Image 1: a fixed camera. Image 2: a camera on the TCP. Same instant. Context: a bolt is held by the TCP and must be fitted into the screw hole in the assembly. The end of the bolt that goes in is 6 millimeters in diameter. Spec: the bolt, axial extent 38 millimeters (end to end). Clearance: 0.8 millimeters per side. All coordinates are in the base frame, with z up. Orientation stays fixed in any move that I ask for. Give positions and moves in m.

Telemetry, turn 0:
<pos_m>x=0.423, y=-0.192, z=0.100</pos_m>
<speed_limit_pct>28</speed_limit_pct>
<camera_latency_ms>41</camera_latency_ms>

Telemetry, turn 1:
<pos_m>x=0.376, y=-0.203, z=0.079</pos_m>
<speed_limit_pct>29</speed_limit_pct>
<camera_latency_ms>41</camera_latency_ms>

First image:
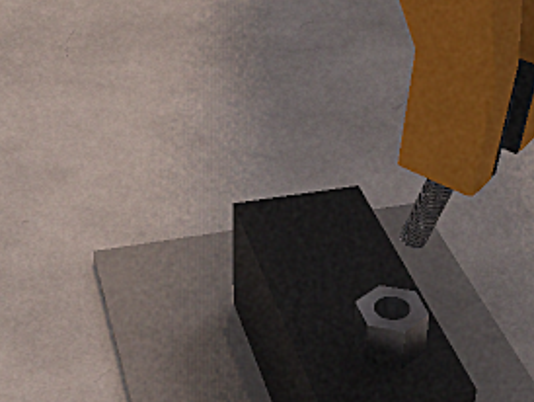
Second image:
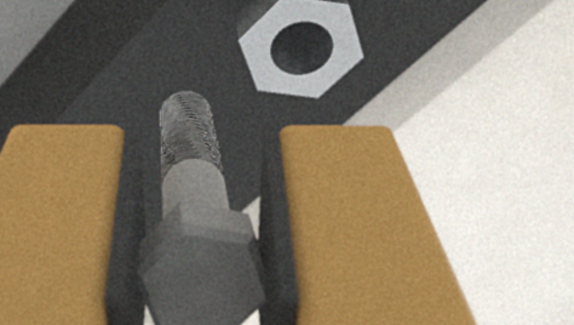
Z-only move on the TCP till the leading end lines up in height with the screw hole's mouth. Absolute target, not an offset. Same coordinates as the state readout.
x=0.376, y=-0.203, z=0.071
